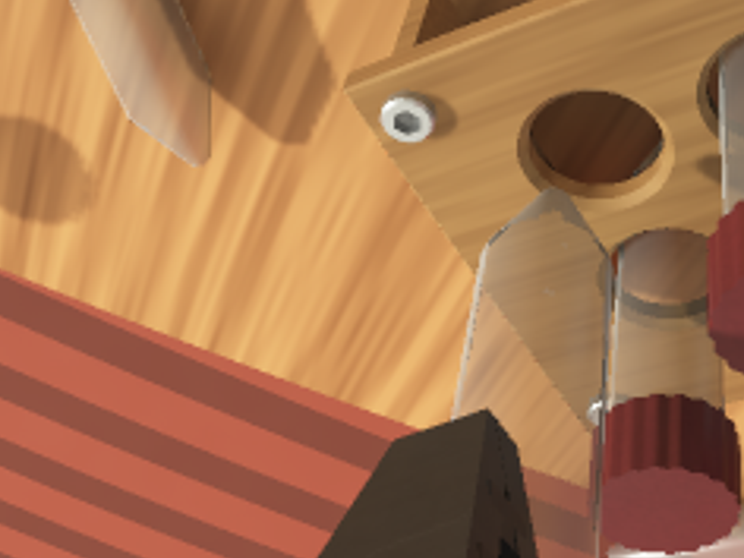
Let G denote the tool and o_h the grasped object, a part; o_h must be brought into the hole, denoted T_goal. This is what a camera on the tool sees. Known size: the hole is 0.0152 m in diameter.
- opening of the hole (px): (595, 152)
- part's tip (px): (554, 200)
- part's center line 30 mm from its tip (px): (529, 418)
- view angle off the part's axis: 37 degrees
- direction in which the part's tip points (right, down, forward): [0.04, -0.65, 0.76]
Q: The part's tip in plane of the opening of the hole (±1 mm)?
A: no
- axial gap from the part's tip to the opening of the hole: 11 mm
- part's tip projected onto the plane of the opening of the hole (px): (563, 132)
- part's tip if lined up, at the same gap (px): (589, 221)
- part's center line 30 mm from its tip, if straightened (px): (525, 436)
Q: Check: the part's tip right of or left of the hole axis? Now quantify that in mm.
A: left, 4 mm
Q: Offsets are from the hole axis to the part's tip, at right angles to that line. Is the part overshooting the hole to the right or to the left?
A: left
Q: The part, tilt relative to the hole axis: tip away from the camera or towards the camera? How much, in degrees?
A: away, 4 degrees
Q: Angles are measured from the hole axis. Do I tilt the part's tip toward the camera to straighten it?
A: Yes.
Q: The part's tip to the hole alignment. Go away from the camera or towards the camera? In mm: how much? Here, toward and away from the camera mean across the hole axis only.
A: away, 2 mm
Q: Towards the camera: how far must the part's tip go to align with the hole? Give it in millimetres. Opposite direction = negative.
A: -2
